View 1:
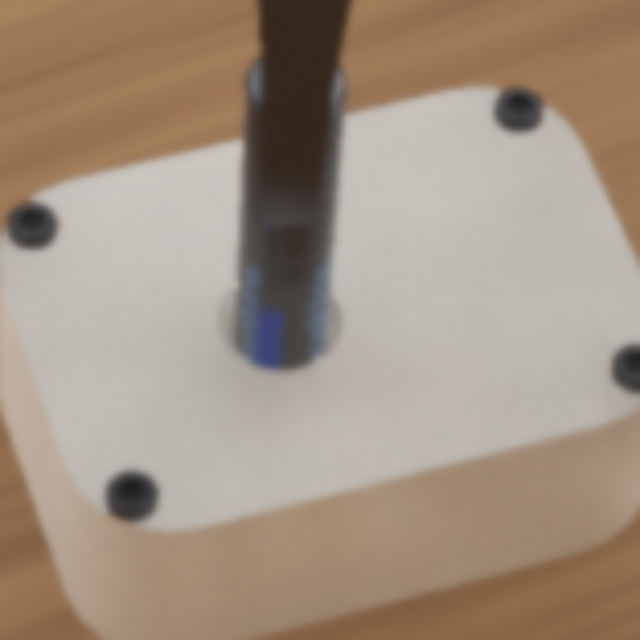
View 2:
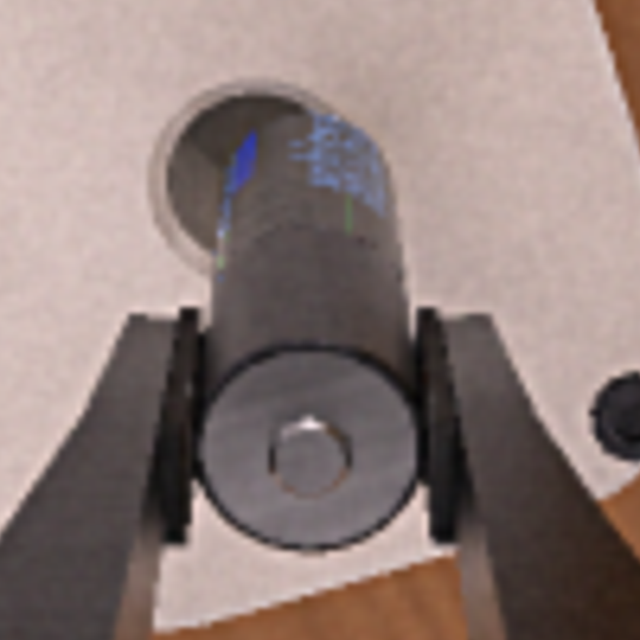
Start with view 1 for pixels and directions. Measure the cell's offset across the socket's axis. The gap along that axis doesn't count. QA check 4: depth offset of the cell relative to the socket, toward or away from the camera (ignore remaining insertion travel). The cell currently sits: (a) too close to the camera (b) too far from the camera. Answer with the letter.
a

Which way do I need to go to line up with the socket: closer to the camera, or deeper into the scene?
Deeper into the scene.
